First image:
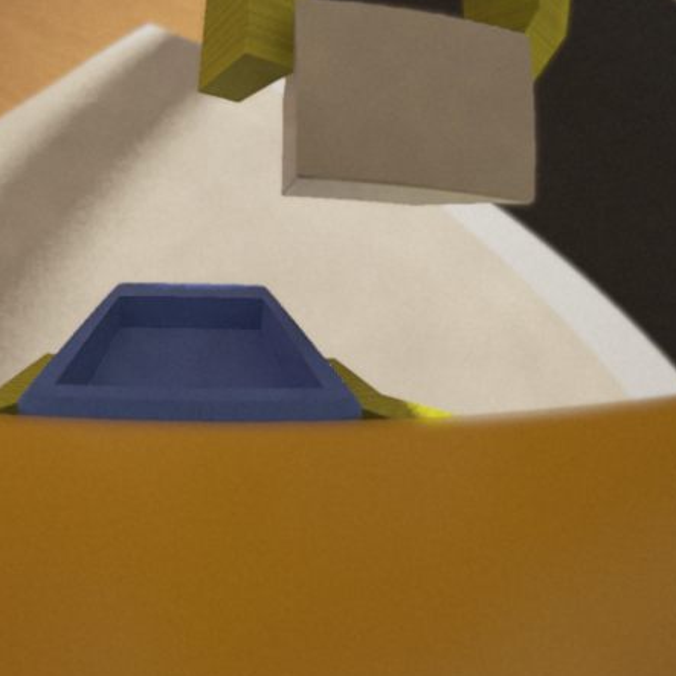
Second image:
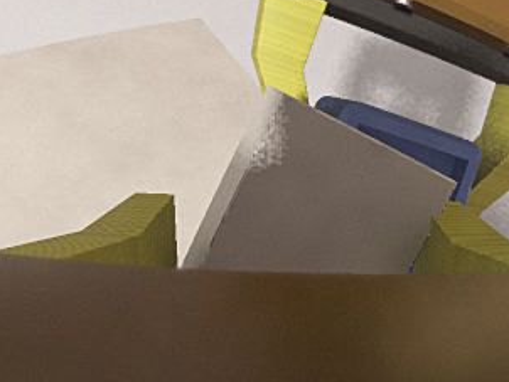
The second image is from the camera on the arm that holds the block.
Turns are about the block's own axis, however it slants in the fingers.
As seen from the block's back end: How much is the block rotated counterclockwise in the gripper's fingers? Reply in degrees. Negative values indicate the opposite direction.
-26

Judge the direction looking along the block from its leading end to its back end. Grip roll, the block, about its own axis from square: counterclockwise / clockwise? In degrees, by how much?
counterclockwise, 26°
